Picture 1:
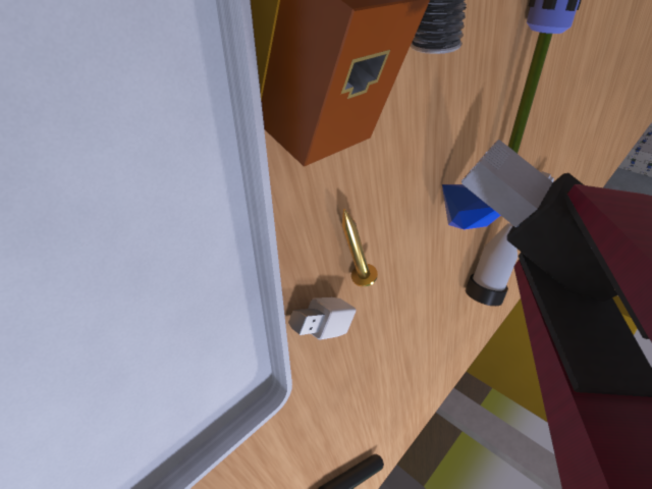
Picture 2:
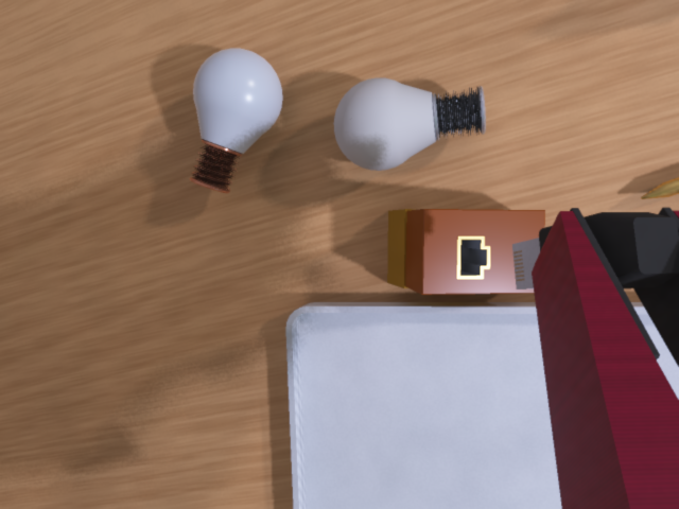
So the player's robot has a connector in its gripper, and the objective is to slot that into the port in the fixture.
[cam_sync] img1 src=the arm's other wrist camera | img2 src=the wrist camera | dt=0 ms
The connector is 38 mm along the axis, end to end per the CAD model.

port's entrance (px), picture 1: (365, 71)
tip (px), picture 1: (479, 160)
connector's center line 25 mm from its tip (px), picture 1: (573, 235)
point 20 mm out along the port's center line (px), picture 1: (427, 120)
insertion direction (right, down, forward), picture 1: [-0.67, -0.67, 0.32]
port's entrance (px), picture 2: (470, 257)
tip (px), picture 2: (524, 266)
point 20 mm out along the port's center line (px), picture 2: (498, 262)
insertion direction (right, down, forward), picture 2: [-0.13, -0.06, 0.99]
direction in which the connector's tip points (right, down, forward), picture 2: [-0.25, 0.12, 0.96]
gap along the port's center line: 35.1 mm
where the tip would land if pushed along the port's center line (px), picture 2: (470, 257)
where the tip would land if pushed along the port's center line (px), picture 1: (366, 70)

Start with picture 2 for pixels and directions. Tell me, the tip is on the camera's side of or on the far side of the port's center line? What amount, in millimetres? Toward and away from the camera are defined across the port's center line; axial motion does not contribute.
camera's side, 0.2 mm

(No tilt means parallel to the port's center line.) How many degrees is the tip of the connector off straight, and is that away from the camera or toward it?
5.3°, toward the camera

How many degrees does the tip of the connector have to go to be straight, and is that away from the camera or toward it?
5.3°, away from the camera
